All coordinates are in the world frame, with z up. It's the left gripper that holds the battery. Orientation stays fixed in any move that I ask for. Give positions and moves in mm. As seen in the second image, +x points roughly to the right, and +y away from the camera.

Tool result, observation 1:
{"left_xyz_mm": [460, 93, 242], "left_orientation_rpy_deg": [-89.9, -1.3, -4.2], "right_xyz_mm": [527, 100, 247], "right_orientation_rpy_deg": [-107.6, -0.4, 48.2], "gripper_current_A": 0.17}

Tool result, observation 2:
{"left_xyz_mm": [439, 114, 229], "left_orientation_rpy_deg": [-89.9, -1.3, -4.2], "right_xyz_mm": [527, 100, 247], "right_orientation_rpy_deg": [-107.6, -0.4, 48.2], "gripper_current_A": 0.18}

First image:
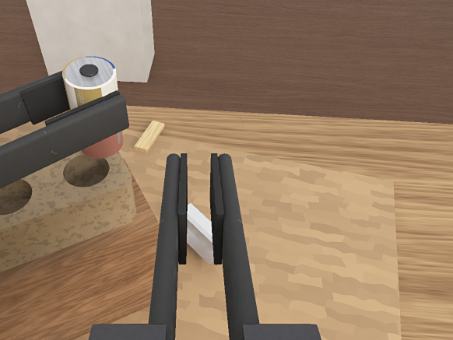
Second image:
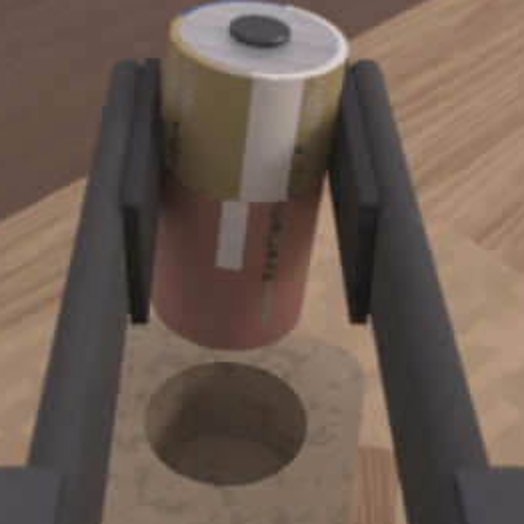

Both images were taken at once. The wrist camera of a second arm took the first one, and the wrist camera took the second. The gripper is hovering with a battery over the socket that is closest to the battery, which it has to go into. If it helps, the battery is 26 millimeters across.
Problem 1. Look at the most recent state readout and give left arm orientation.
[-89.9, -1.3, -4.2]
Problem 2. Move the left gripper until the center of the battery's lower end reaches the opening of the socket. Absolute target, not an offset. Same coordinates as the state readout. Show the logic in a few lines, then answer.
Now at [439, 114, 229]
Move by [-1, -13, -15]
x: 439 - 1 = 438
y: 114 - 13 = 101
z: 229 - 15 = 214
=> [438, 101, 214]
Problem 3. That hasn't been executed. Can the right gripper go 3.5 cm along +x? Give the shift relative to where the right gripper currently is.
[35, 0, 0]
